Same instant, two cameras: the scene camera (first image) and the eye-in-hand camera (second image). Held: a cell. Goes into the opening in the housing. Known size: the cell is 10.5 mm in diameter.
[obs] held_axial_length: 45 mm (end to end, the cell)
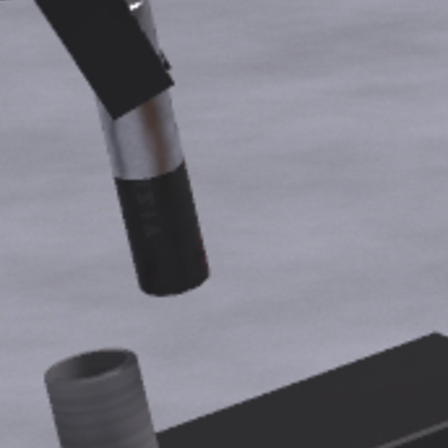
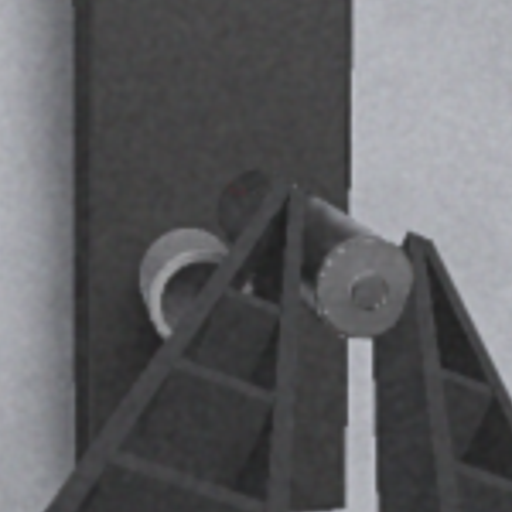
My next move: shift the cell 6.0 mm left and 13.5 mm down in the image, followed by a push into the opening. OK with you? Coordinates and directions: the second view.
Not yet. Swing the cell's back end 5.5 degrees left and 2.3 degrees up in the image, pivoting on its leading end. Then make that move, and push it straight in.
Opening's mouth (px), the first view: x=89, y=364
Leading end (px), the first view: x=175, y=282
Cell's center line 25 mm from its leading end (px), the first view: x=139, y=124
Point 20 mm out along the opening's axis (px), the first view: x=59, y=236
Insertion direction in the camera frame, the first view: [0.19, 0.92, 0.34]
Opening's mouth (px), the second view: x=201, y=301
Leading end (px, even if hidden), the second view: x=257, y=209
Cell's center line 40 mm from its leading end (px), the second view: x=353, y=279
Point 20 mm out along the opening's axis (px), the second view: x=220, y=335
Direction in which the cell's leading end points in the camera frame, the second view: [-0.28, -0.12, 0.95]
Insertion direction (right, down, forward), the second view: [-0.19, -0.08, 0.98]
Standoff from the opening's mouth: 9.7 mm
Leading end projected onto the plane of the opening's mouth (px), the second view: x=246, y=199
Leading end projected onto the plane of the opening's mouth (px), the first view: x=189, y=343
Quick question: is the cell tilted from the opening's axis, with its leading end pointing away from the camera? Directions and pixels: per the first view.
Yes
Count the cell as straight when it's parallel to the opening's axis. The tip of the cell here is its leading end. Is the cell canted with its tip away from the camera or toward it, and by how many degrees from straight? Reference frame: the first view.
Tip away from the camera, 6.0°
